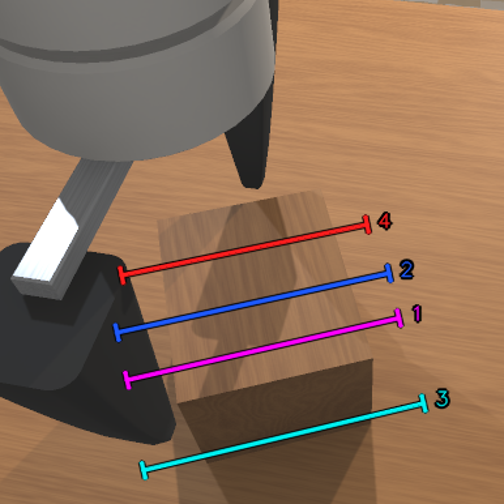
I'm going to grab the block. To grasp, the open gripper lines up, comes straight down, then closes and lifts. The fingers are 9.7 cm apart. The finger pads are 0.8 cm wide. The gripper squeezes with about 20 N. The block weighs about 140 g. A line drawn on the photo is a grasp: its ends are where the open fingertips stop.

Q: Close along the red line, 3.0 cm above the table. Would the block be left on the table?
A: No.
